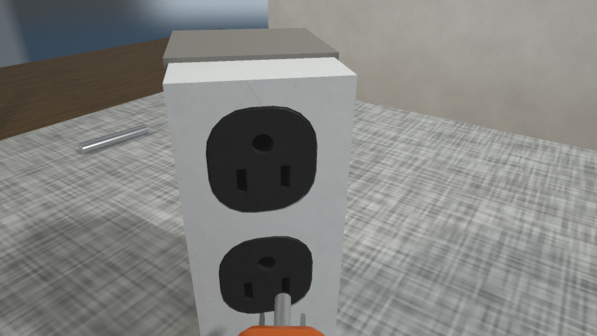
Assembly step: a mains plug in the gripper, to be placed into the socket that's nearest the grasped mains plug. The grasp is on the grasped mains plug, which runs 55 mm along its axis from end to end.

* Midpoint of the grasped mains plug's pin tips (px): [282, 308]
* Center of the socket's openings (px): [267, 277]
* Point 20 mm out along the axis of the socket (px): [276, 325]
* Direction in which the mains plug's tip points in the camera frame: [-0.01, -0.59, 0.81]
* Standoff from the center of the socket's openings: 13 mm
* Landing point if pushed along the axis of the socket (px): [275, 279]
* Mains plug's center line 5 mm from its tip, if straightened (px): [285, 321]
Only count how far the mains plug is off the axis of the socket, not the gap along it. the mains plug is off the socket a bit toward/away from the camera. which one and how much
away, 2 mm
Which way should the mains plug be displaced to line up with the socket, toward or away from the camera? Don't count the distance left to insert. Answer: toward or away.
toward
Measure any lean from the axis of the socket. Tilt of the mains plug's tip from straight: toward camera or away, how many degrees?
Toward, 6°
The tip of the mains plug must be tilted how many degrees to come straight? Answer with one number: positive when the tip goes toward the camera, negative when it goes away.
-6°
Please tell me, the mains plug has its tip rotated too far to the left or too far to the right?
Too far to the right.
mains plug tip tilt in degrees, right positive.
12
